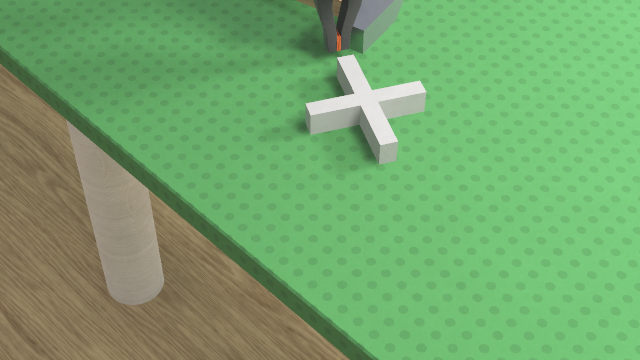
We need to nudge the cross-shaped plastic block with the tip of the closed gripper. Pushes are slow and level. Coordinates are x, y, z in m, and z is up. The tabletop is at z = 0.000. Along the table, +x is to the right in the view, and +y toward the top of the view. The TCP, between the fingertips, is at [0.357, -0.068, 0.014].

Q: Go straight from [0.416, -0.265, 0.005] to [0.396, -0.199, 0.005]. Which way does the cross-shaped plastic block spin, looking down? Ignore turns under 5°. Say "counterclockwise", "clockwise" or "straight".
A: straight
